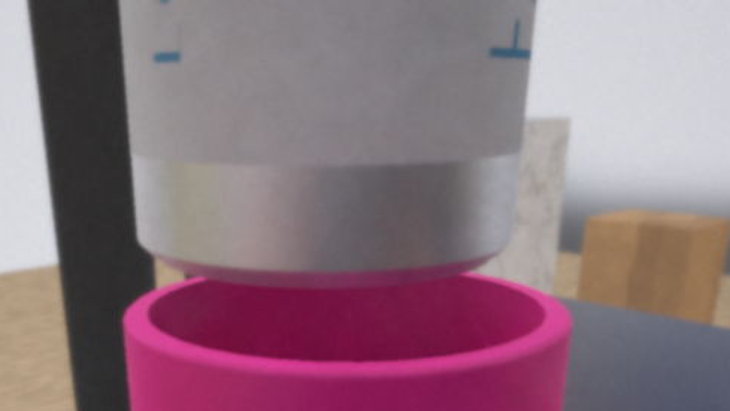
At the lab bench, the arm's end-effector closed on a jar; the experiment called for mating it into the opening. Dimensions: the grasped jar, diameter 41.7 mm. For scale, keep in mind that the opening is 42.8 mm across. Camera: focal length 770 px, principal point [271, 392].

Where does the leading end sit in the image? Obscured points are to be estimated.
[322, 248]
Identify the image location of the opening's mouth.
[342, 303]
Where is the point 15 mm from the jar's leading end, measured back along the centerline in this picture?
[323, 110]
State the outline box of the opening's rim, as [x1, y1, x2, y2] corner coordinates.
[148, 266, 545, 362]
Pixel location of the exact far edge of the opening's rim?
[340, 265]
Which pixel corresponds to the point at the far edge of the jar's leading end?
[324, 222]
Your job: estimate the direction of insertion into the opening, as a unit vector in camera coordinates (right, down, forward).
[0.02, 0.94, 0.34]
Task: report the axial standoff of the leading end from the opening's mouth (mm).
5
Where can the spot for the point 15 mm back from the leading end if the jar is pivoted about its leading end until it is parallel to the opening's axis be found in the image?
[322, 110]
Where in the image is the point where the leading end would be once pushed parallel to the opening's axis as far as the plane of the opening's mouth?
[322, 291]
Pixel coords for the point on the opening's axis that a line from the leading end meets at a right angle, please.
[342, 257]
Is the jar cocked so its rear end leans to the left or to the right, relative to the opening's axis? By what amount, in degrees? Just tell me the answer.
1° right
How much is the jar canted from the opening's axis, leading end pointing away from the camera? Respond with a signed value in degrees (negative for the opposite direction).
1
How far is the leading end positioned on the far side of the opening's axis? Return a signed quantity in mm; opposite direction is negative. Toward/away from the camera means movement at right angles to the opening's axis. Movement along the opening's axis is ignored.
6
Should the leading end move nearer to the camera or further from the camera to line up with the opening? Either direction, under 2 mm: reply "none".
Nearer
